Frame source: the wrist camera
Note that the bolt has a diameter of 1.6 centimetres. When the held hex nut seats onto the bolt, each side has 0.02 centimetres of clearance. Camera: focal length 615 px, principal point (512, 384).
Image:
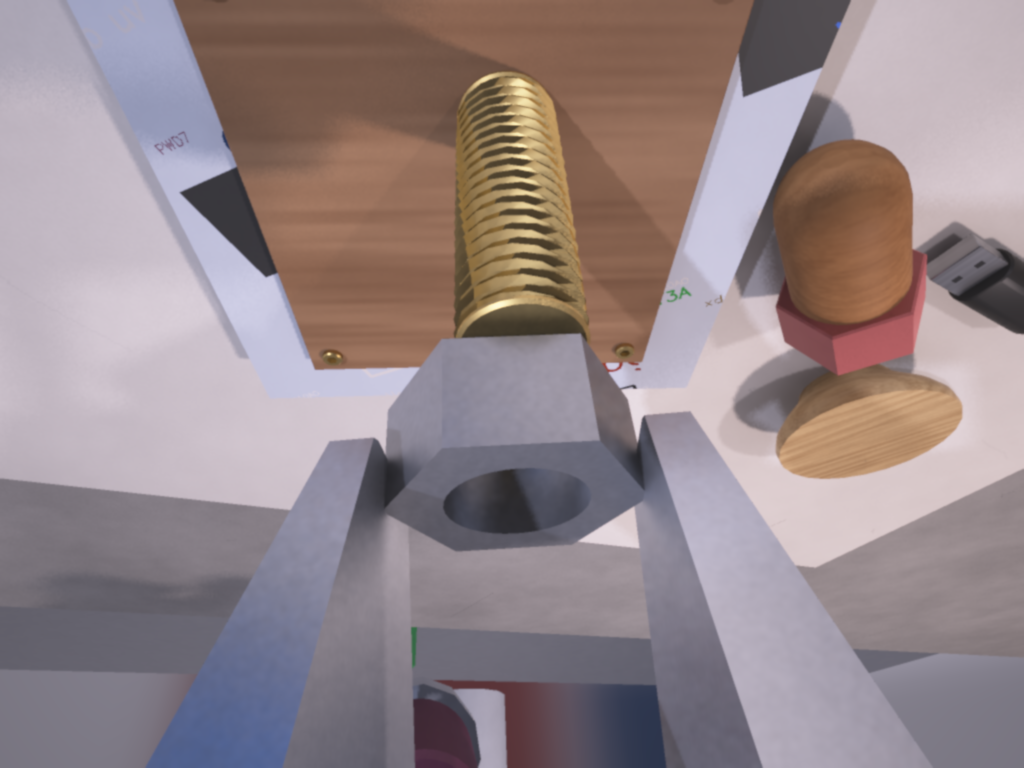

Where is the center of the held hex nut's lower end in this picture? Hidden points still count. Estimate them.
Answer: (509, 402)
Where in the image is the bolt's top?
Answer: (523, 348)
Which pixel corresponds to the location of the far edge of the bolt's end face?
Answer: (525, 385)
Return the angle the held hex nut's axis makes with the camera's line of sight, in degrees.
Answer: 55°
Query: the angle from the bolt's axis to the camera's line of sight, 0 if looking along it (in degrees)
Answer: 50°
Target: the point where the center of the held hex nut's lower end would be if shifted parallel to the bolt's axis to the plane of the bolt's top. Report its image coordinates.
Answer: (508, 393)
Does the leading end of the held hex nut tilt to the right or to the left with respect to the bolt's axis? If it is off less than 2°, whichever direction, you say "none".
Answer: none
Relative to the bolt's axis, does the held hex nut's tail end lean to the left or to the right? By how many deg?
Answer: right, 1°
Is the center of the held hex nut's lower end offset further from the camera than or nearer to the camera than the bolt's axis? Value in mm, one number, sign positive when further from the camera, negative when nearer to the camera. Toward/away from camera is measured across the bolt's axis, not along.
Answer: 8.5
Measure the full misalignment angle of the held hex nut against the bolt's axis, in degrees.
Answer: 1°
